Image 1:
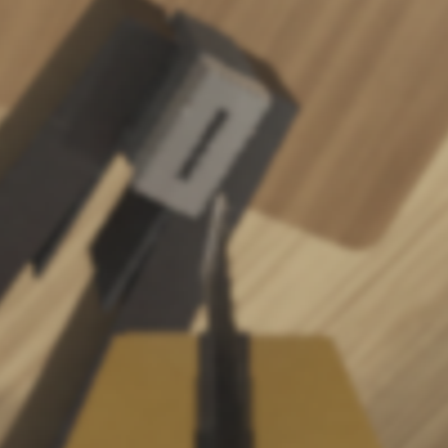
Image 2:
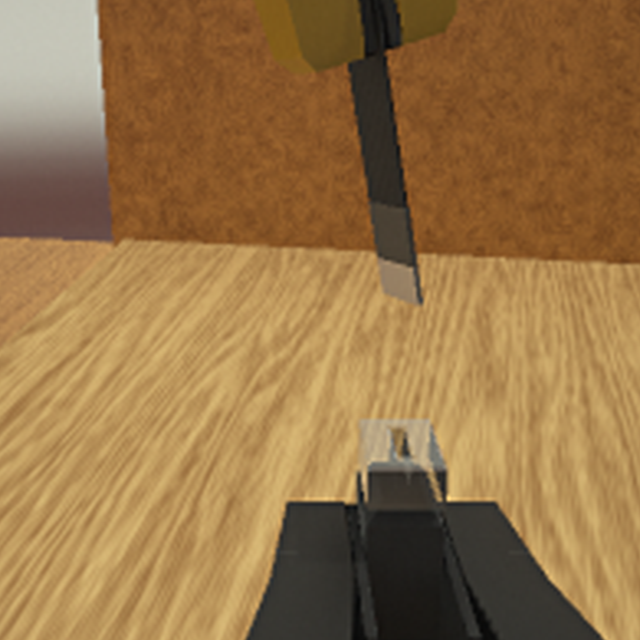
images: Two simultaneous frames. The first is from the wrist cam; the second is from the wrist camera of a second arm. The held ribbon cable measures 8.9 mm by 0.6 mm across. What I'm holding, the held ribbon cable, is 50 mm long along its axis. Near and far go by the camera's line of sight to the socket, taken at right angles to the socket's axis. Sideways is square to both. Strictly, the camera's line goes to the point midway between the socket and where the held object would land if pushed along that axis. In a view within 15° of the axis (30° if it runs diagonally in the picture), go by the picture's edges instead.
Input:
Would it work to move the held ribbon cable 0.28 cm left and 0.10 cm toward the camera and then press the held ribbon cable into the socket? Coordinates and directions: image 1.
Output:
Not yet. That move goes the wrong way. Tilt the held ribbon cable's tail end 7 degrees right and 9 degrees away from the camera, pivoting on its tip. Twist it 21 degrees clockwise, as seen from its tail end. Move the held ribbon cable 0.28 cm right and 0.10 cm toward the camera. Then push it straight in.
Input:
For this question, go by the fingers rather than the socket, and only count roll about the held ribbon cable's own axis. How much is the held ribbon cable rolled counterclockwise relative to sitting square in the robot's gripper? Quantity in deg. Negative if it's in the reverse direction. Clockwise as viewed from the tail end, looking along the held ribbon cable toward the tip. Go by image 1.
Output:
-11
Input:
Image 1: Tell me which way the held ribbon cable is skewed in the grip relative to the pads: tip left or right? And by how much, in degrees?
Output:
2 degrees left
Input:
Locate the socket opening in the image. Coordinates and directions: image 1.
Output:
(203, 146)
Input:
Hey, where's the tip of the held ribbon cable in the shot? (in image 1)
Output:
(213, 233)
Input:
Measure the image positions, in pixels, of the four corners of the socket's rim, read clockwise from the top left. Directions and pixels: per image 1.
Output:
(219, 108), (230, 114), (186, 183), (175, 177)
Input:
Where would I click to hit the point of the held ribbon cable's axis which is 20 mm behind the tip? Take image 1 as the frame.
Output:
(220, 322)
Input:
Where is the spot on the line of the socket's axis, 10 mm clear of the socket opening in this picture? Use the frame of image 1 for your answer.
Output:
(220, 184)
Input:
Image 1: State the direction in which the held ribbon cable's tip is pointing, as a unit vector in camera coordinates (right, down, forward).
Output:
[-0.04, -0.17, 0.98]
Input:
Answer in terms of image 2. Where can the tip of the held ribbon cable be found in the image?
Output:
(402, 298)
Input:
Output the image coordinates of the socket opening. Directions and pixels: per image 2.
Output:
(401, 441)
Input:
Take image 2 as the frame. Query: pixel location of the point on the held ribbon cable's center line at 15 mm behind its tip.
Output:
(380, 154)
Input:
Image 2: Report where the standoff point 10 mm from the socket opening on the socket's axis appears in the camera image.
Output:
(405, 356)
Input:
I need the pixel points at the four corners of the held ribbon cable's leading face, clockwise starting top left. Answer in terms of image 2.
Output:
(382, 293), (387, 292), (423, 304), (418, 306)
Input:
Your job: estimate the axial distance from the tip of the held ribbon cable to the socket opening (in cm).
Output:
1.71
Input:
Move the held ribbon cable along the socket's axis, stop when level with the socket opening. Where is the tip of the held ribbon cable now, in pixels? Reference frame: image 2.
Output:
(395, 449)
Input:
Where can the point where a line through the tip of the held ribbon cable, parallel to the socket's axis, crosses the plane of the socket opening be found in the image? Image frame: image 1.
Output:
(184, 162)
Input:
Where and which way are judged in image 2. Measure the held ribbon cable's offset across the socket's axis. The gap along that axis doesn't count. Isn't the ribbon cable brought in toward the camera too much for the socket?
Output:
Yes
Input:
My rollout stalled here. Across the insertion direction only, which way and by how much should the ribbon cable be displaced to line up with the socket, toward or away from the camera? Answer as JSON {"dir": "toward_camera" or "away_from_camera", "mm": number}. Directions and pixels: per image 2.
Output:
{"dir": "away_from_camera", "mm": 2.9}
